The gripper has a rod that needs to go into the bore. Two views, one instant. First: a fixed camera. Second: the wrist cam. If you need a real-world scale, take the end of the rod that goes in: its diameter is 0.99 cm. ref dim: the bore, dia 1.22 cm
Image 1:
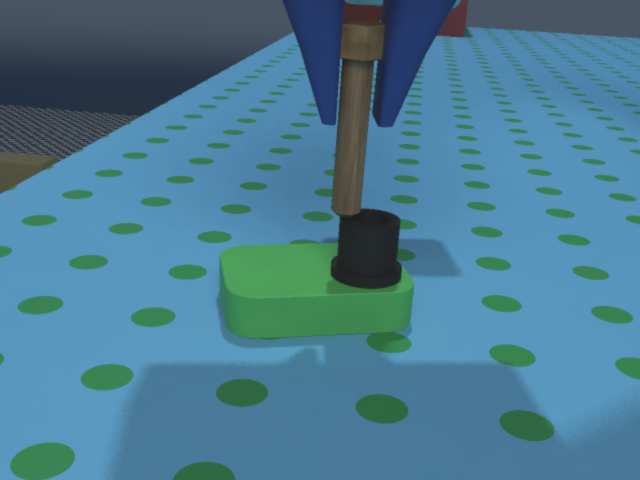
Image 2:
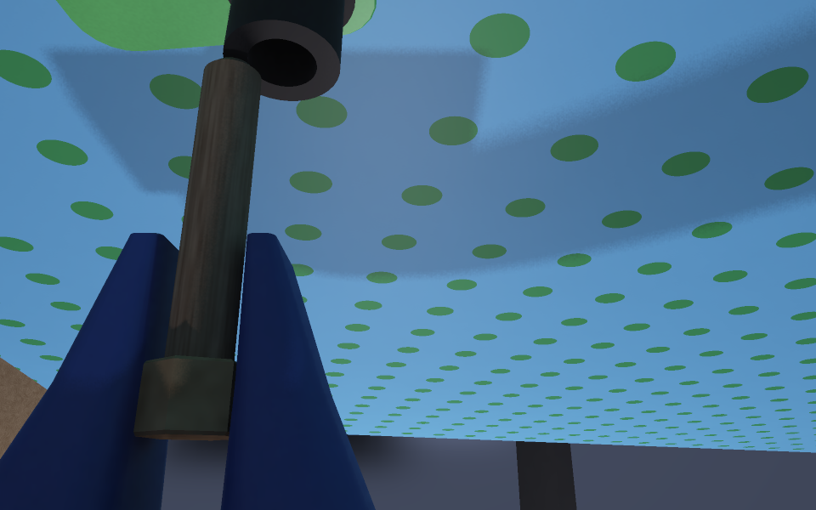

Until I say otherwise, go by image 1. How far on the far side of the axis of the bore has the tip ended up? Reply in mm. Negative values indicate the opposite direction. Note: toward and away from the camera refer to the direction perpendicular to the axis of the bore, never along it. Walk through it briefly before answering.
Image 1: tip at (345, 213), bore at (370, 218)
Image 2: tip at (233, 69), bore at (282, 63)
Let g be the gap along the axis, d the offset away from image 1's camera, and s the offset to the right in image 1
s ≈ -8.4 mm
In image 1 it looks 0.9 mm out along the axis: 0.95 g + 0.32 d + 0.01 s = 0.9
In image 2 it looks 2.4 mm out along the axis: 0.76 g - 0.65 d - 0.07 s = 2.4
Solving: g = 1.4 mm, d = -1.1 mm
So: -1.1
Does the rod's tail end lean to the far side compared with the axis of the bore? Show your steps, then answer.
If it were straight, the rod would be seen about 72° from end-on
It's seen about 67° from end-on
Its tail end leans 72 - 67 = 5° to the near side, so its tip points to the far side
So: No
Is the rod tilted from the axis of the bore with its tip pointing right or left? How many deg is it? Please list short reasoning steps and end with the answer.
Tip at (345, 213)
50 mm back along its center line: (357, 63)
If it were straight, that would be at (355, 61)
The difference has a component of 2.9 px right
At about 3.23 px/mm, that's 2.9 / 3.23 = 0.9 mm
Its tail end leans asin(0.9 / 50) = 1° that way, so its tip points left
So: Left, 1°
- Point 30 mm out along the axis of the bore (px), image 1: (376, 130)
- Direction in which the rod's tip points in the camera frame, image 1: [-0.07, 0.90, 0.43]
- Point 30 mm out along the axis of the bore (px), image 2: (265, 212)
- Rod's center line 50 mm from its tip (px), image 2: (200, 349)
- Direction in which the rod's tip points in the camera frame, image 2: [0.00, -0.94, 0.34]
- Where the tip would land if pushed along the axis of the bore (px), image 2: (234, 63)
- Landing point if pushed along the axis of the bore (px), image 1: (345, 217)
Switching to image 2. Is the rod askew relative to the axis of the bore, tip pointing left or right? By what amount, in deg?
Left, 2°
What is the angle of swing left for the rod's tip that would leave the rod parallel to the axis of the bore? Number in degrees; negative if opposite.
-2
